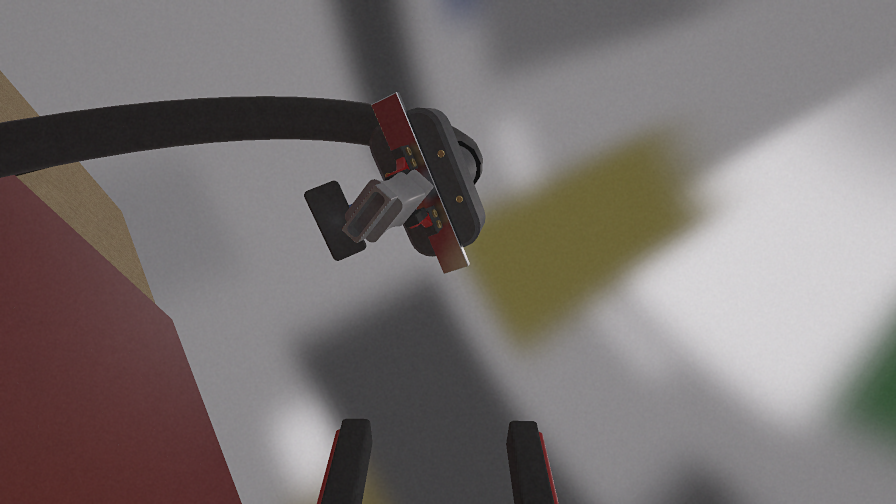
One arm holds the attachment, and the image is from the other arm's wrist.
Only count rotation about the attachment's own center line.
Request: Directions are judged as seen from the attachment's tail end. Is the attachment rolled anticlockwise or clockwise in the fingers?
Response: Clockwise

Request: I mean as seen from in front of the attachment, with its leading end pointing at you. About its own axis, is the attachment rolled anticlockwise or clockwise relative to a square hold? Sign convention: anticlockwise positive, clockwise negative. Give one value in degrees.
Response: 28

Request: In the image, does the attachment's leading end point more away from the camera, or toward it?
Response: Toward
